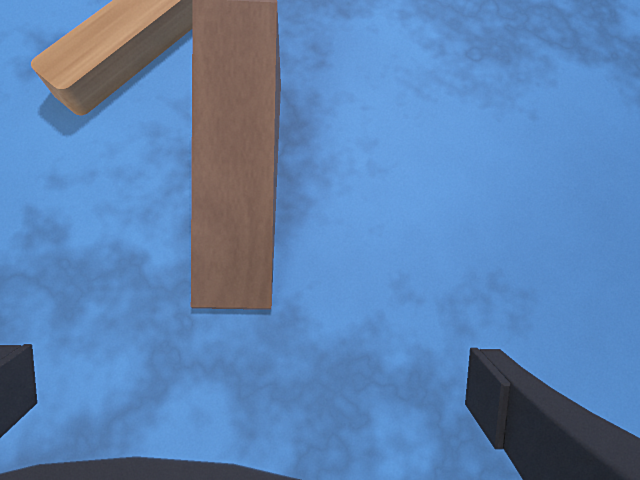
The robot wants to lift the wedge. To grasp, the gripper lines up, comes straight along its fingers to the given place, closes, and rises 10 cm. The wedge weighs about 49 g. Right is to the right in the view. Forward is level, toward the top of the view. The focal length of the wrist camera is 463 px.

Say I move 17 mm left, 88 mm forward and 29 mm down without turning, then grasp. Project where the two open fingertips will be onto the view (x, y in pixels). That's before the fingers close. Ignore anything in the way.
[81, 129] and [371, 137]

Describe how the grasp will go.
It's held firmly, and lifts cleanly.
